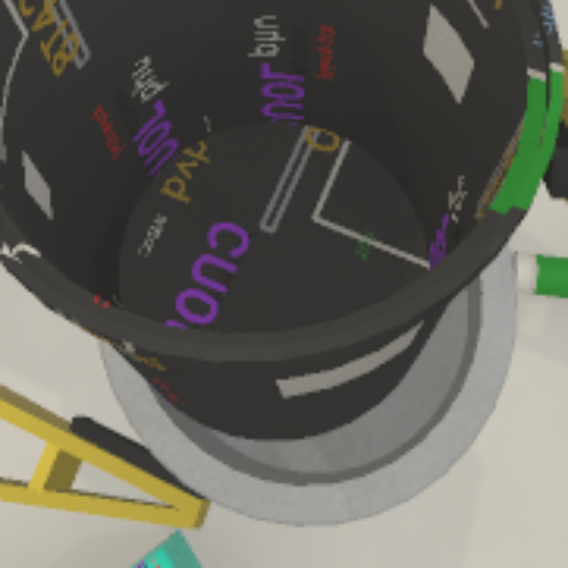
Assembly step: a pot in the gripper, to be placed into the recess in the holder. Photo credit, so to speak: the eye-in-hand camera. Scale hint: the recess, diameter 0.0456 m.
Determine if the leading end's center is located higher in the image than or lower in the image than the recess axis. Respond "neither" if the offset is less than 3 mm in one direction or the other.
neither

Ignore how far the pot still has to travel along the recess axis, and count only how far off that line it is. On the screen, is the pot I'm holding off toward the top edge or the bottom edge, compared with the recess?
top

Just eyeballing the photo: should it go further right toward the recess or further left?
It should go further right.

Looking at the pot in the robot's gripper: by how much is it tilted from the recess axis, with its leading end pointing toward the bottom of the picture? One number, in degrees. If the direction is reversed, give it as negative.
14

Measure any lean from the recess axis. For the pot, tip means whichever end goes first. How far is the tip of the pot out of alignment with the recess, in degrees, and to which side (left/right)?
3 degrees, left

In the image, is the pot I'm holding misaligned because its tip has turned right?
No

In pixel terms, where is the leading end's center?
(272, 264)

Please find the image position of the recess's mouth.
(300, 285)

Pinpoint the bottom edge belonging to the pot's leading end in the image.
(273, 441)

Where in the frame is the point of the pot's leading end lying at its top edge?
(271, 119)

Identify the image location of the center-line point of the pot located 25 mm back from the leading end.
(262, 180)

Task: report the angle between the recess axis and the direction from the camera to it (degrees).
6

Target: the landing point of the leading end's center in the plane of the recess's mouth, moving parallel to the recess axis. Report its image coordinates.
(276, 269)
